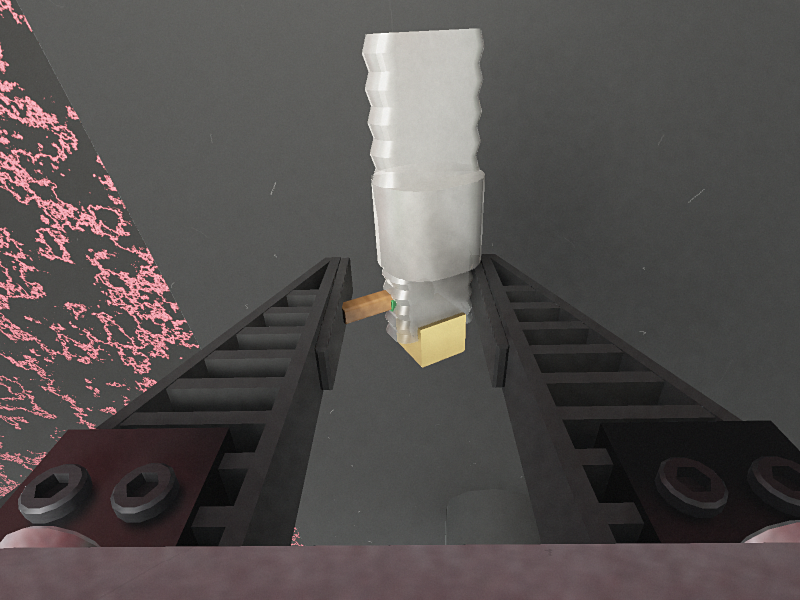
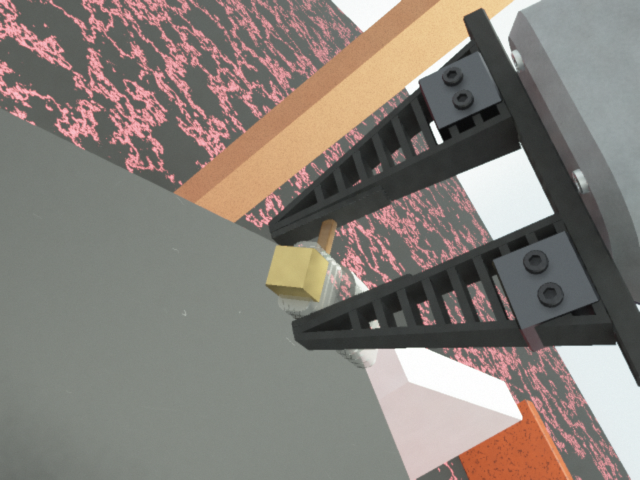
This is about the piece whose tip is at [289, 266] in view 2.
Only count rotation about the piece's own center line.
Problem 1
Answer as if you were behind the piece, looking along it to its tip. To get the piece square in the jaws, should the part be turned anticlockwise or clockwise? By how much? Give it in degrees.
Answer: 29° clockwise

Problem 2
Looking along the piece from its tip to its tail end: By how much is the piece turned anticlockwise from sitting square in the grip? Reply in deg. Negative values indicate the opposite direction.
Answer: -29
